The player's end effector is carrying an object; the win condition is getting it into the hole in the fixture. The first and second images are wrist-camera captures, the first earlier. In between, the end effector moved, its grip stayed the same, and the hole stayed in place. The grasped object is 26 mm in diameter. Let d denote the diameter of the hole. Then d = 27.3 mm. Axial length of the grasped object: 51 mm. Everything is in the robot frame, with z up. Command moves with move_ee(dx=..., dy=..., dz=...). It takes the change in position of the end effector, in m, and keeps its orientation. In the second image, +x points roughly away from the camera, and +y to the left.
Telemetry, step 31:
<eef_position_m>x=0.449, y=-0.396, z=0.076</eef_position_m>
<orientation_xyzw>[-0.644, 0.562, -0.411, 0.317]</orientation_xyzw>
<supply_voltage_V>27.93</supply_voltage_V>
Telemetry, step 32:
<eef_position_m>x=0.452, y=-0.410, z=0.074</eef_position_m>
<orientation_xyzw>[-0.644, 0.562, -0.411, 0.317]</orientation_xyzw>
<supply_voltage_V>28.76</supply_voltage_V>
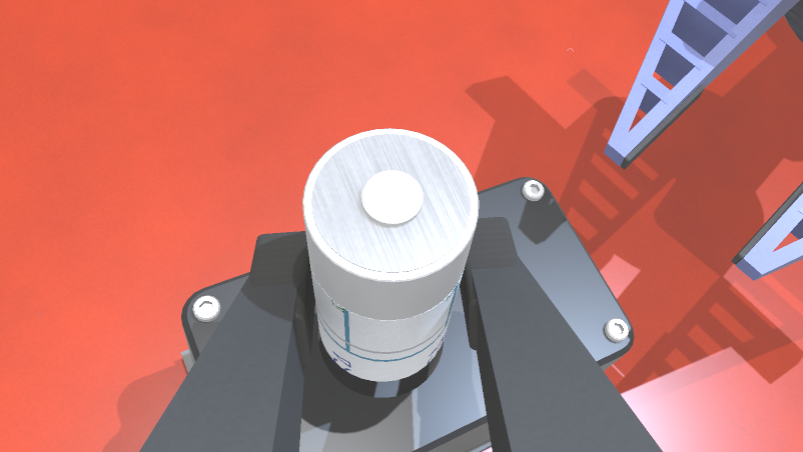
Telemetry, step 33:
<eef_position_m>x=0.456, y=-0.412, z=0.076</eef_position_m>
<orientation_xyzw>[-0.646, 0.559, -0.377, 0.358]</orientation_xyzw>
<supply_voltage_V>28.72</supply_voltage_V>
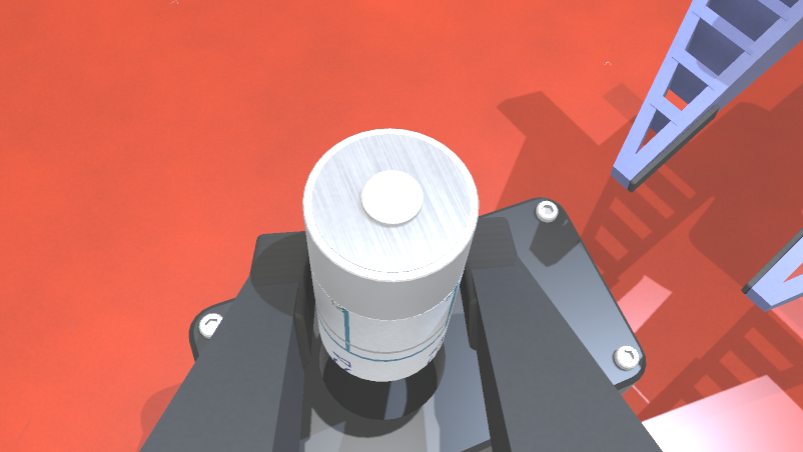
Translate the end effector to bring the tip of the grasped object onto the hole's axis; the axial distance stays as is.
move_ee(dx=-0.003, dy=-0.001, dz=0.000)
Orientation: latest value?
[-0.646, 0.559, -0.377, 0.358]
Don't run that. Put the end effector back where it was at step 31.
move_ee(dx=-0.007, dy=0.016, dz=0.000)
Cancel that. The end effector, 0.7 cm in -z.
move_ee(dx=0.000, dy=0.000, dz=-0.007)
